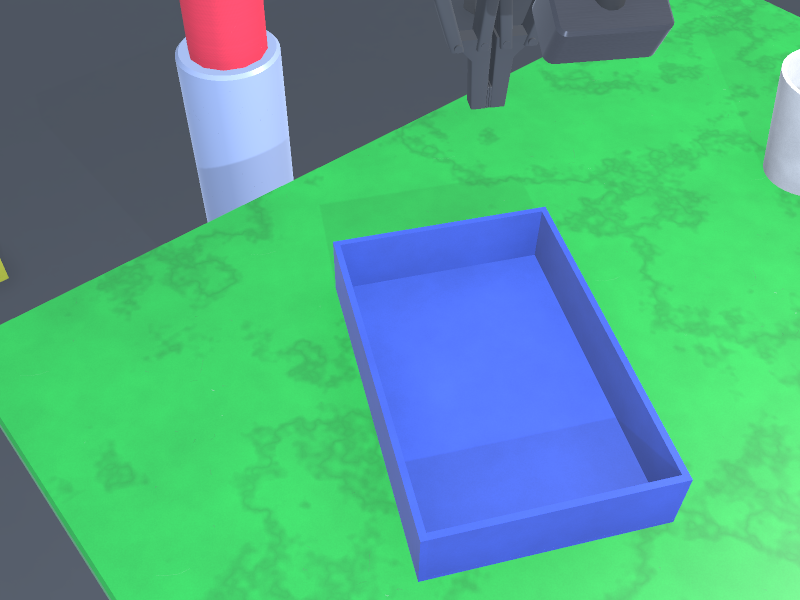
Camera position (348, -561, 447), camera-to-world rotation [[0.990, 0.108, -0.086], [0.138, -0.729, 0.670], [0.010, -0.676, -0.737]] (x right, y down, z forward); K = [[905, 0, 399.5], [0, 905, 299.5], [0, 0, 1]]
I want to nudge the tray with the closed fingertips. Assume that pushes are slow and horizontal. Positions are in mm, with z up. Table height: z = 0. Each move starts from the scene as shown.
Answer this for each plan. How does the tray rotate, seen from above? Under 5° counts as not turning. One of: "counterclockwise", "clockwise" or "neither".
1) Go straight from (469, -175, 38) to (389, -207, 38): neither
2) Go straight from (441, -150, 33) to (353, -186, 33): counterclockwise
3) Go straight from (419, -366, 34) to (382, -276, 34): neither
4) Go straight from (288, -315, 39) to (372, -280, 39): counterclockwise
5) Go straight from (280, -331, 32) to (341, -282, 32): counterclockwise
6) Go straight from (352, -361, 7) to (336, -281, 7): clockwise
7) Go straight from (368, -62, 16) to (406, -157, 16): clockwise
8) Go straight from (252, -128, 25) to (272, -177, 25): counterclockwise
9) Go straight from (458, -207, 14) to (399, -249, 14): clockwise
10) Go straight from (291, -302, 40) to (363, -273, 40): counterclockwise
